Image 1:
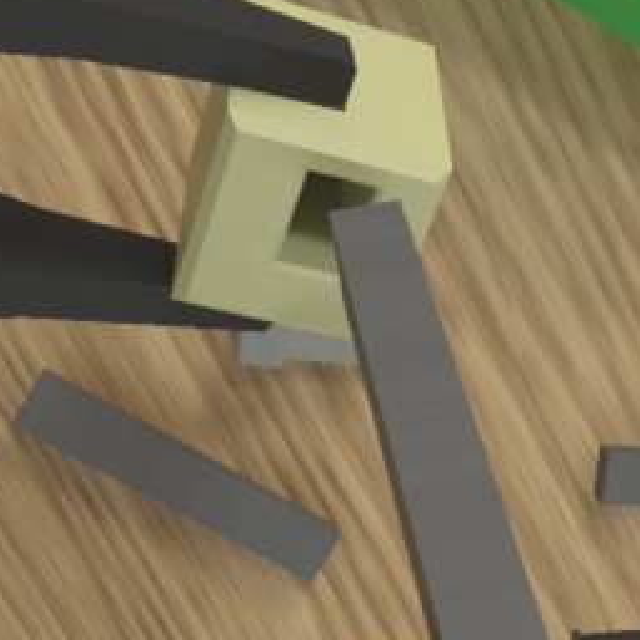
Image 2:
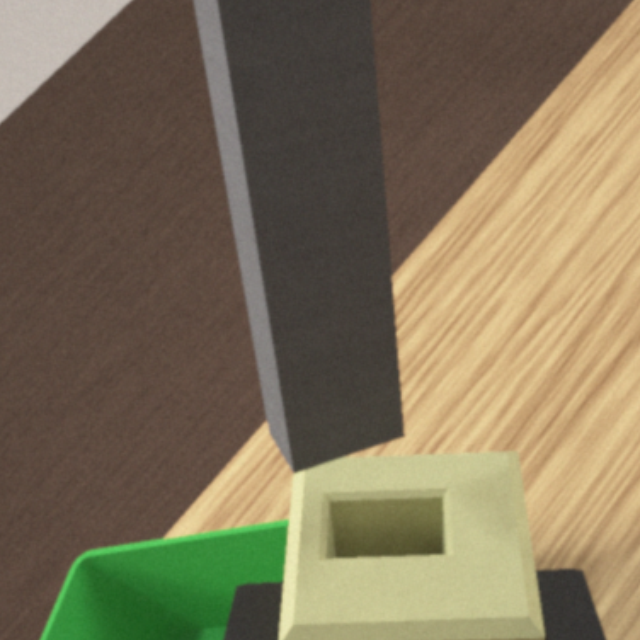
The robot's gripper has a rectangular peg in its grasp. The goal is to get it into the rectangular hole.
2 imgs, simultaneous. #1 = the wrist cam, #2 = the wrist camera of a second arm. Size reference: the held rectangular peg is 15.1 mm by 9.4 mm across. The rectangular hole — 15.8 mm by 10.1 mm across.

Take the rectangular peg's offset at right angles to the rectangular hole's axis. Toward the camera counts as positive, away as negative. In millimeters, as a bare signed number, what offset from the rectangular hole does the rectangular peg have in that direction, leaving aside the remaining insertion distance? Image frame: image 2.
-4.8

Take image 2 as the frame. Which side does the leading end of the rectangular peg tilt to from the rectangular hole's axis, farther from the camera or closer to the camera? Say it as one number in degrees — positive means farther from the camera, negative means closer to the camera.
-7.5

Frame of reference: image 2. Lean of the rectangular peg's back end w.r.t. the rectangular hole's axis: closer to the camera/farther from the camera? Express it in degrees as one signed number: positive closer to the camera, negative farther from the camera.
-7.5

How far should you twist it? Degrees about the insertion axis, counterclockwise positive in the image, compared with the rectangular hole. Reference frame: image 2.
-24.4

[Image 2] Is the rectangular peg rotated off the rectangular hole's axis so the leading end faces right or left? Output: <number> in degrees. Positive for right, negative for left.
1.1

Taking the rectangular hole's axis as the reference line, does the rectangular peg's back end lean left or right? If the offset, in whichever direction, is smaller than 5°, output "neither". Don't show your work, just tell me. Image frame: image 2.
neither

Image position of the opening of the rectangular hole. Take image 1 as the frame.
(326, 228)

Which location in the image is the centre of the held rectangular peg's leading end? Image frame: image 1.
(371, 252)

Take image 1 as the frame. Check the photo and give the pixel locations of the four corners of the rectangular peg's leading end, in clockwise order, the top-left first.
(328, 211), (400, 198), (411, 290), (343, 303)

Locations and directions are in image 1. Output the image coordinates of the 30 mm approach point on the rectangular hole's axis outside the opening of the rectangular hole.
(328, 358)

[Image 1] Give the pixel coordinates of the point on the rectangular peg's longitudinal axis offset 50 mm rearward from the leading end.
(448, 514)

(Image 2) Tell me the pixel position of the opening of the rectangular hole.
(385, 523)

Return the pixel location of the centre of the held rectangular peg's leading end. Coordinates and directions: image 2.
(336, 435)

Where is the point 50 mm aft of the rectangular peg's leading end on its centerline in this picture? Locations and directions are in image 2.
(286, 41)

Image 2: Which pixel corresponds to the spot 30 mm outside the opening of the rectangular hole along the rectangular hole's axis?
(374, 351)

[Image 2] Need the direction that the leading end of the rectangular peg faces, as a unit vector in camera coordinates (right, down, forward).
[0.06, 0.82, 0.56]

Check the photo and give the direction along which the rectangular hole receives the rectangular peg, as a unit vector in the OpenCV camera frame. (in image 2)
[0.03, 0.75, 0.66]

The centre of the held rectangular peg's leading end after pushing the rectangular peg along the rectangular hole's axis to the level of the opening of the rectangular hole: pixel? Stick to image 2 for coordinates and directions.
(343, 500)

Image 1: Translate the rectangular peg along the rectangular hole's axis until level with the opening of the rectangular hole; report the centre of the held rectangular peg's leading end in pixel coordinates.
(368, 202)
